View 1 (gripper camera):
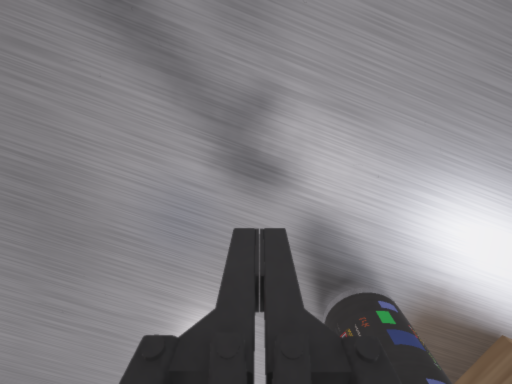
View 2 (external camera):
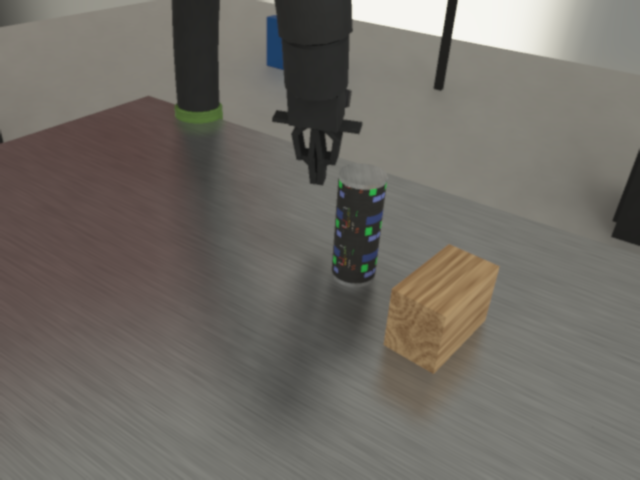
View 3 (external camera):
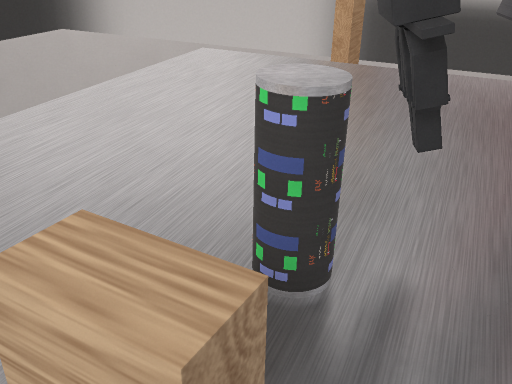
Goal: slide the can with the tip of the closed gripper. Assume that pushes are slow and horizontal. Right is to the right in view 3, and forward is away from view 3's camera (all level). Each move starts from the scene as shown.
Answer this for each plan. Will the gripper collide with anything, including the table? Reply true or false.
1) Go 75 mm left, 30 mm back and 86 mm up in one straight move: false
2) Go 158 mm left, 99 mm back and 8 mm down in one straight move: true
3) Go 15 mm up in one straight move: false
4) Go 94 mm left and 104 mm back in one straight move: true
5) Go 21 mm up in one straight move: false
